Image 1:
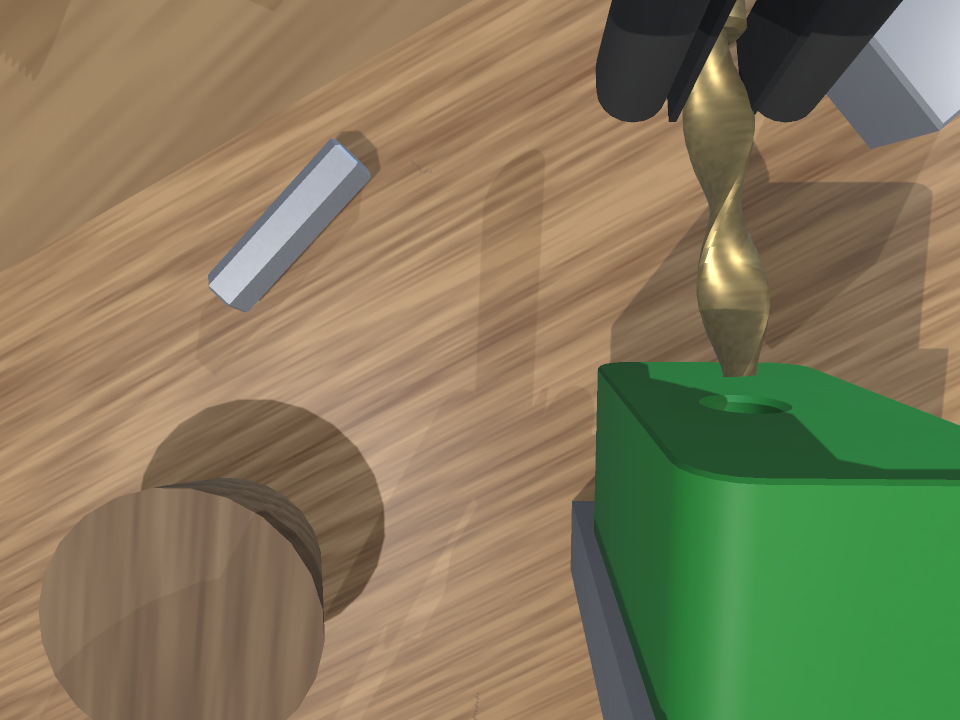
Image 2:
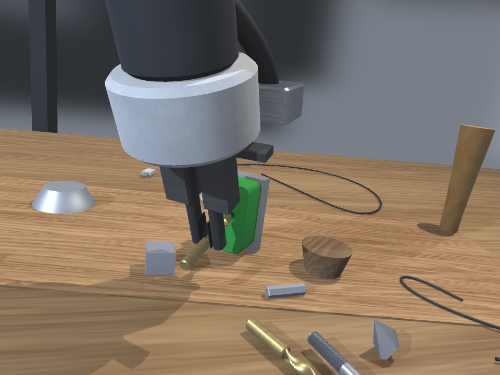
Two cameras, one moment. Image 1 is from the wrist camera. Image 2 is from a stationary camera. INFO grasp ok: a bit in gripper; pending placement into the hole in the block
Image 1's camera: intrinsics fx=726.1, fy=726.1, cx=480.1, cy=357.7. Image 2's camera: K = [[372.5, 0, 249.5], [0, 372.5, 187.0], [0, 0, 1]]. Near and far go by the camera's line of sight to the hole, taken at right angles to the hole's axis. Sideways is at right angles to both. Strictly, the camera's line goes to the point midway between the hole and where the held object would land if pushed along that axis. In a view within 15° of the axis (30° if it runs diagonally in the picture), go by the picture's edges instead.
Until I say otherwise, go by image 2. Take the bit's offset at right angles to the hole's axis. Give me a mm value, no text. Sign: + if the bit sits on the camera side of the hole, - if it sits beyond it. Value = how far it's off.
1
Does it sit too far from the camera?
No.
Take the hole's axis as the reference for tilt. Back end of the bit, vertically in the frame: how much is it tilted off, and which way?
11°, down
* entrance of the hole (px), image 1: [744, 403]
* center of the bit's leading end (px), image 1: [739, 375]
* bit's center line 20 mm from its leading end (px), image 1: [724, 199]
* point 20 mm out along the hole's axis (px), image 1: [754, 224]
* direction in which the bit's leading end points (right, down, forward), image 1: [0.07, 1.00, -0.03]
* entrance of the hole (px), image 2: [230, 216]
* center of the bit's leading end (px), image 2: [229, 217]
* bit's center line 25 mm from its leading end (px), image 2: [215, 232]
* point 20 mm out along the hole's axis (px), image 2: [217, 223]
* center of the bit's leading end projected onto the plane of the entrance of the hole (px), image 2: [231, 216]
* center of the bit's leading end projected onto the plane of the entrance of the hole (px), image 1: [738, 404]
